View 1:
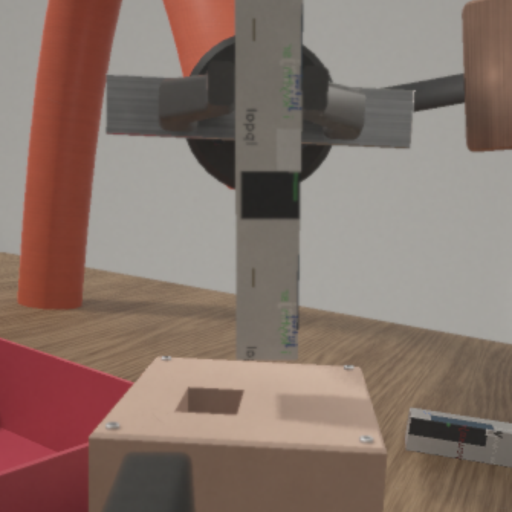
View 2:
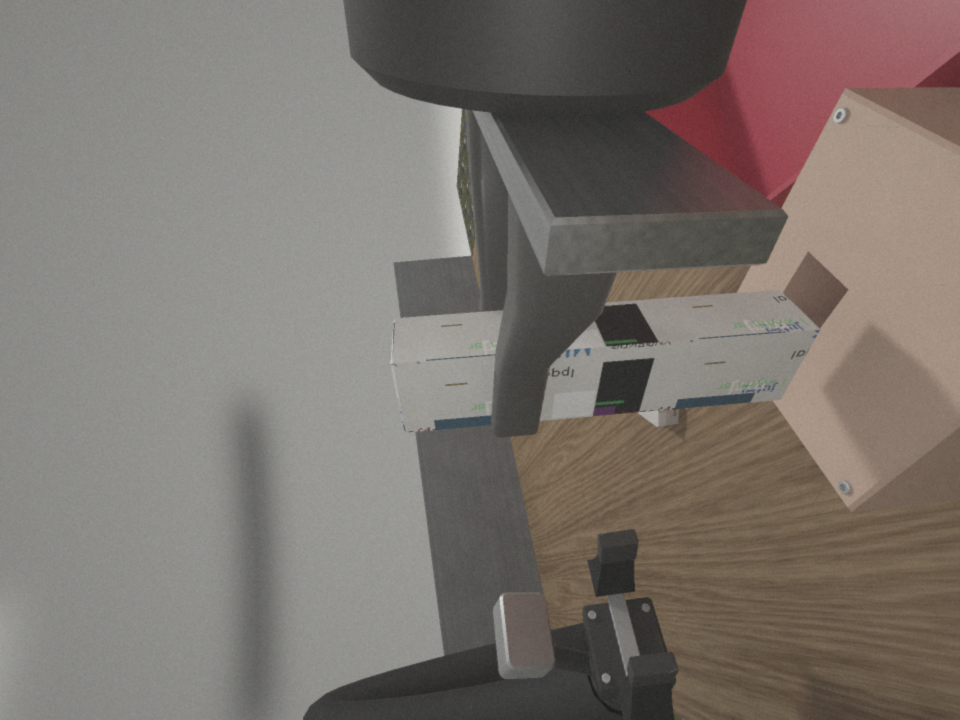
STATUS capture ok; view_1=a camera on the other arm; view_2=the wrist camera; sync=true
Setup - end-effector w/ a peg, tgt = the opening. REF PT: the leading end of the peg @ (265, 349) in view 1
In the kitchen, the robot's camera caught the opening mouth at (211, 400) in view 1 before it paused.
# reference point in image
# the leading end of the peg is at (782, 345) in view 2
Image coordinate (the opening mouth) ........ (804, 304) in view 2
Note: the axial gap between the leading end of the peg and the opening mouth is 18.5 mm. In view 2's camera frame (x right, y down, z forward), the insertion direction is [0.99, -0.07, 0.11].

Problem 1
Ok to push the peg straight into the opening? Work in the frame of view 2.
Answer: Not yet. Tilt the peg's back end 3 degrees nearer to the camera, pivoting on its leading end. Roll it 5 degrees clockwise, as seen from its back end. Move the peg 12.3 mm toward the top of the picture and 12.6 mm further from the camera. Then guide it straight in.
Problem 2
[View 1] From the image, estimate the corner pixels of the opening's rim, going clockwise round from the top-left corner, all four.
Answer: (188, 387), (244, 389), (237, 415), (174, 411)
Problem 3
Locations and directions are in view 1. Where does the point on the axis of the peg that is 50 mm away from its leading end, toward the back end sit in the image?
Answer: (266, 196)
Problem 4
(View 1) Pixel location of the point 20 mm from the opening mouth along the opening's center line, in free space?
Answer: (212, 342)
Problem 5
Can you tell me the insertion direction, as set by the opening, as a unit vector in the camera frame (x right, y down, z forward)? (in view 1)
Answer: [-0.04, 0.99, 0.17]
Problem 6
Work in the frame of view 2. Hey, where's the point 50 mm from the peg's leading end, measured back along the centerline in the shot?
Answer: (617, 358)
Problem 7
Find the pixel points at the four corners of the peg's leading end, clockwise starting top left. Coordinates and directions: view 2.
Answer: (782, 292), (820, 329), (782, 396), (751, 357)
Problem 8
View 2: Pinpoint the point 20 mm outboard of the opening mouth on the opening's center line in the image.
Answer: (747, 307)
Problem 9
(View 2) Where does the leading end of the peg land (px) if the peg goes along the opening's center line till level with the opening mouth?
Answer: (838, 341)
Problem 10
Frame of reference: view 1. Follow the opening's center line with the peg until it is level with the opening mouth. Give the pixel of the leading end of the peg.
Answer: (263, 402)
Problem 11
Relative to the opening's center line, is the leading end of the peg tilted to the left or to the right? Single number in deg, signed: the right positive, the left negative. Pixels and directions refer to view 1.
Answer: 2
